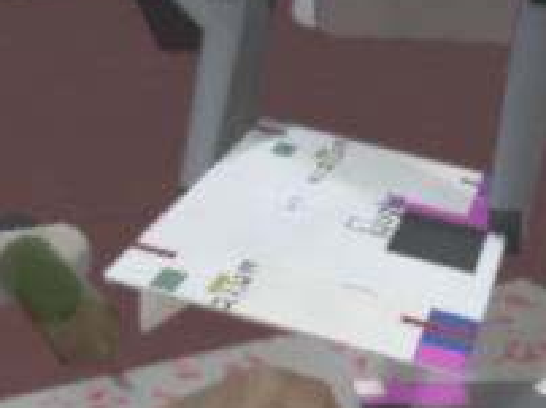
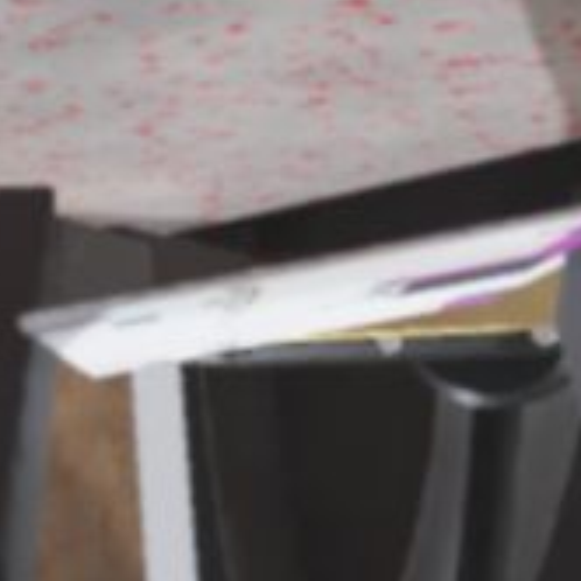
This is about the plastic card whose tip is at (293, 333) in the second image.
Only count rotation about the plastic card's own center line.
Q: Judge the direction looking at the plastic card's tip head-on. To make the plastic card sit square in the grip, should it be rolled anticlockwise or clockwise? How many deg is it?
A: 11 deg anticlockwise
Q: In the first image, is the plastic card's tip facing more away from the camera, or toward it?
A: toward
